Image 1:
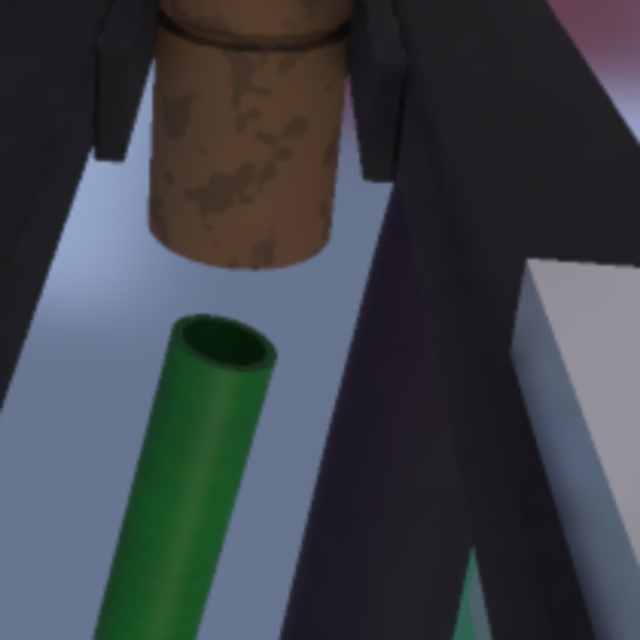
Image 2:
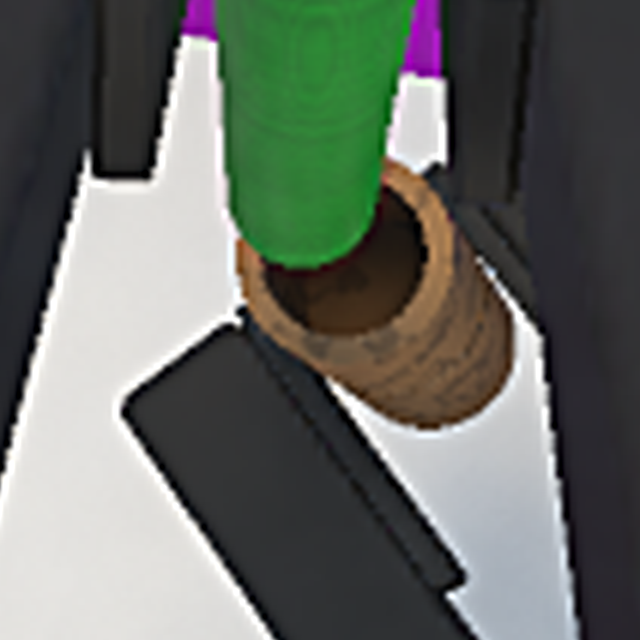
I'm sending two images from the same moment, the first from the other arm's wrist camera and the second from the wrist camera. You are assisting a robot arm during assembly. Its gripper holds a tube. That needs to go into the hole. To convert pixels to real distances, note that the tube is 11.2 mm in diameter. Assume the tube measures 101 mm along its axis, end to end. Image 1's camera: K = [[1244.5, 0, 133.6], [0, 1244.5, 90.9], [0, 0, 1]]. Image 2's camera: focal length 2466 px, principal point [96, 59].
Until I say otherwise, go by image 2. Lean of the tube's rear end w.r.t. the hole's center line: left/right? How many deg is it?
Right, 11.2 degrees
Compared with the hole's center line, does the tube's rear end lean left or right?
Right
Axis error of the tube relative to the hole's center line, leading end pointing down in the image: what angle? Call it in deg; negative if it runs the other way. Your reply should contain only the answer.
1.5
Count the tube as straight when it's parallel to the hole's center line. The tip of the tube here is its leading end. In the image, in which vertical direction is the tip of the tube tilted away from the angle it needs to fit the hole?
Down
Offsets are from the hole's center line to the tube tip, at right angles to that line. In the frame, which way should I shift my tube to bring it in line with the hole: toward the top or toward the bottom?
bottom
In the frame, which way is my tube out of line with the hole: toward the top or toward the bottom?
top
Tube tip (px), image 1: [224, 342]
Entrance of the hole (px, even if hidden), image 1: [238, 224]
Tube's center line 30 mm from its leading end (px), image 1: [160, 578]
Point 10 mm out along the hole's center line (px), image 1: [232, 313]
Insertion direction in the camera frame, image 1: [0.03, -0.93, -0.37]
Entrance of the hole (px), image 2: [343, 254]
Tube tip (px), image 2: [300, 194]
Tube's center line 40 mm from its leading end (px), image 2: [311, 43]
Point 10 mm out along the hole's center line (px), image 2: [322, 232]
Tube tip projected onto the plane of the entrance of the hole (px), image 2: [333, 229]
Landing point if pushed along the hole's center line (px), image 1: [233, 213]
